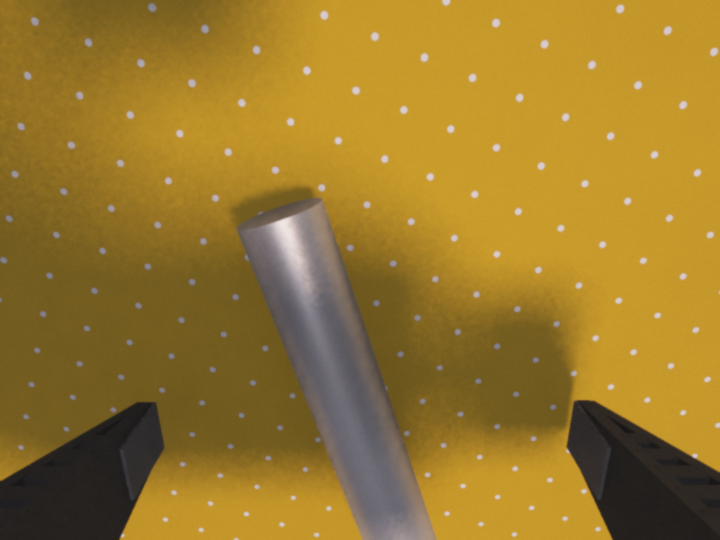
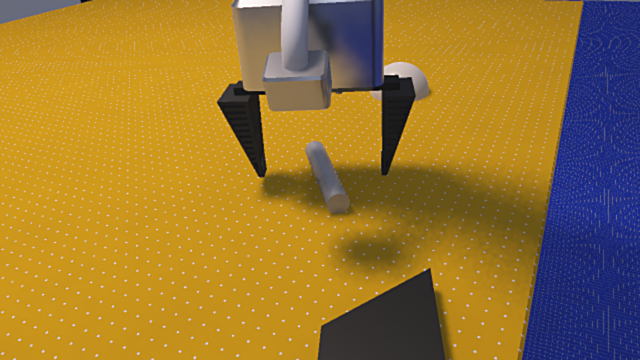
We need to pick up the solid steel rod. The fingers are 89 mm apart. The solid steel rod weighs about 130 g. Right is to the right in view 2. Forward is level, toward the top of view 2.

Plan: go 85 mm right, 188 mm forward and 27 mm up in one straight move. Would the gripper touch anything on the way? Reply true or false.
false
